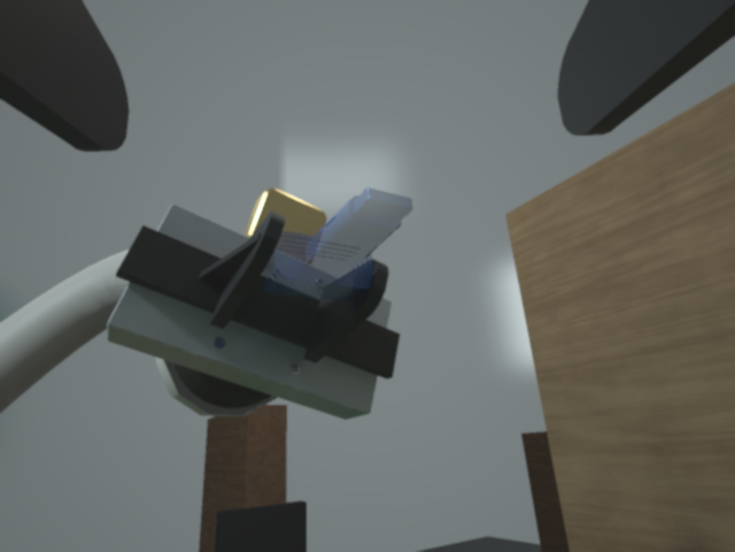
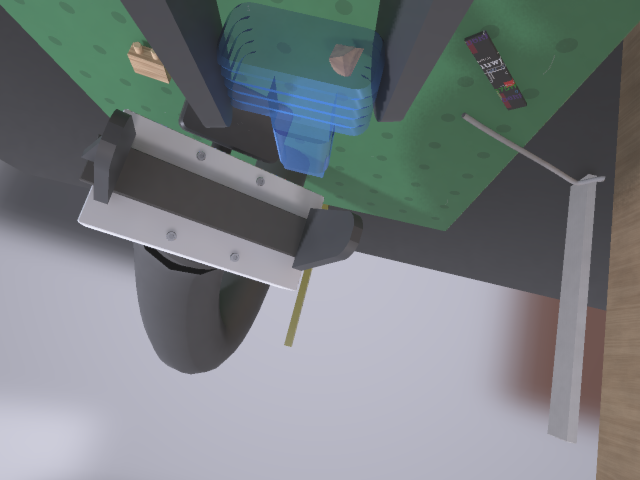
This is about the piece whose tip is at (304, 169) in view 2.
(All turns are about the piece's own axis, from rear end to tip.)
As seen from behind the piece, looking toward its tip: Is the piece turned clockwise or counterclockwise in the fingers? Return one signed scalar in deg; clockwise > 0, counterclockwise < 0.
17
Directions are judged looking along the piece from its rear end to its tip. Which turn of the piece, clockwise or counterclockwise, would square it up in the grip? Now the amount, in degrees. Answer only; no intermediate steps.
17° counterclockwise
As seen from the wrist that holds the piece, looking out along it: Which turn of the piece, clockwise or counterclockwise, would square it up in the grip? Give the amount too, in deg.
17° counterclockwise
